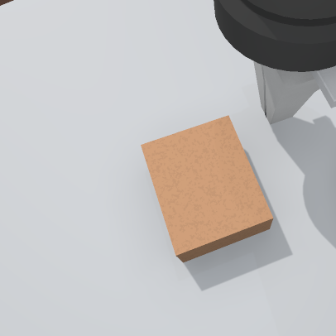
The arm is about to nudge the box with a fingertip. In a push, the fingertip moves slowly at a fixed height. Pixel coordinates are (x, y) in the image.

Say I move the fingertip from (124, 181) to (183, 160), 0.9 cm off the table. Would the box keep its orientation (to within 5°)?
No
